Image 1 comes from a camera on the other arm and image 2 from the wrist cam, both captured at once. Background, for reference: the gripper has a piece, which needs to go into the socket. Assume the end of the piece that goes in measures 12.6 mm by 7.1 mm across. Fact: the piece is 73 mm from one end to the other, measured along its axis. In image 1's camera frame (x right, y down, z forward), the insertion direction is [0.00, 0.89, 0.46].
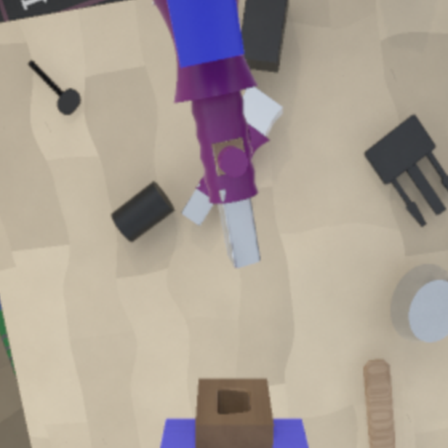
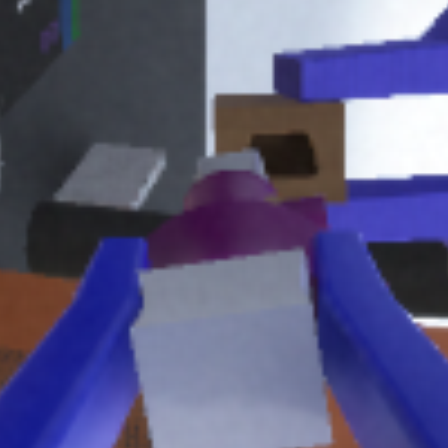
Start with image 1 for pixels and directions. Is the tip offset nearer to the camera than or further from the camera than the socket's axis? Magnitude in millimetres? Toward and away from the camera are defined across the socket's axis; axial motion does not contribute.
Further, 9 mm
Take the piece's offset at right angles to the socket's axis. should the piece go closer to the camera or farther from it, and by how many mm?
closer to the camera, 9 mm
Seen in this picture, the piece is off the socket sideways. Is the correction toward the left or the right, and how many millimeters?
Toward the left, 2 mm
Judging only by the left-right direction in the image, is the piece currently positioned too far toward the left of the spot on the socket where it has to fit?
No
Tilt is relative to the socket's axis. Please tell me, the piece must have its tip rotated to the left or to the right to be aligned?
To the left.
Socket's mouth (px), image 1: [233, 400]
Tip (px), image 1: [244, 259]
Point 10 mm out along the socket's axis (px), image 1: [233, 365]
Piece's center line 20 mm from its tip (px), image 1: [229, 177]
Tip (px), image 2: [230, 172]
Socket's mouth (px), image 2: [280, 155]
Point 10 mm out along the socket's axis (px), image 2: [282, 163]
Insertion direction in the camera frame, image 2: [0.00, -0.18, 0.98]
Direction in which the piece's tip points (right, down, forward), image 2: [0.00, -0.36, 0.93]
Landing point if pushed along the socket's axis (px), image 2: [230, 143]
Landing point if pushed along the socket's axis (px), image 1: [242, 383]
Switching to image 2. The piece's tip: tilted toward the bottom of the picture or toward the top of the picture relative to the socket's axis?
Up
